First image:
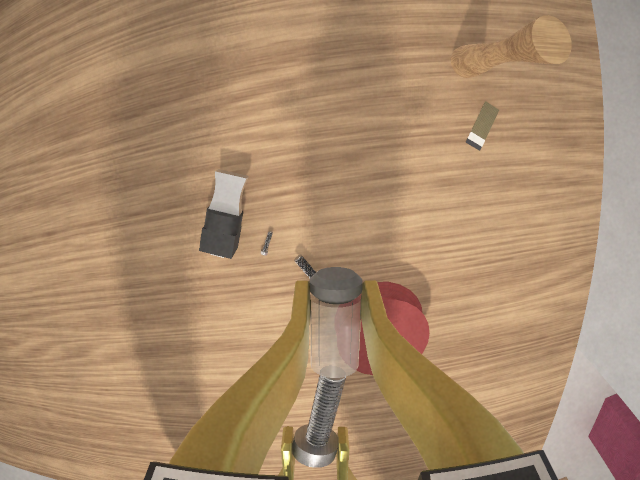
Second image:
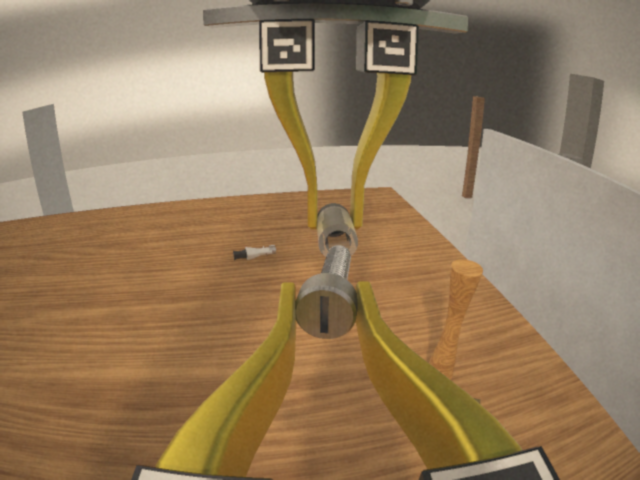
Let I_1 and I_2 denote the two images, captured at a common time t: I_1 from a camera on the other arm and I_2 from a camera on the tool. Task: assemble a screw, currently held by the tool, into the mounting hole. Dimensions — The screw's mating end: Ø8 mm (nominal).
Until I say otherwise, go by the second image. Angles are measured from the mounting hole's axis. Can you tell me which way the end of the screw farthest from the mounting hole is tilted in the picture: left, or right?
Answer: Left
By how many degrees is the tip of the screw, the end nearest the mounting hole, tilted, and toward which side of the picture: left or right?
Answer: 9.7° to the right
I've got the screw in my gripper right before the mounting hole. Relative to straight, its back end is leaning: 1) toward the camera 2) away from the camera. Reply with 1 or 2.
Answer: 1
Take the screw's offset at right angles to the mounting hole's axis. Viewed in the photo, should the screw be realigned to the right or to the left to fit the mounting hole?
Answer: Right
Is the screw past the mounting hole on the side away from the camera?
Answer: Yes
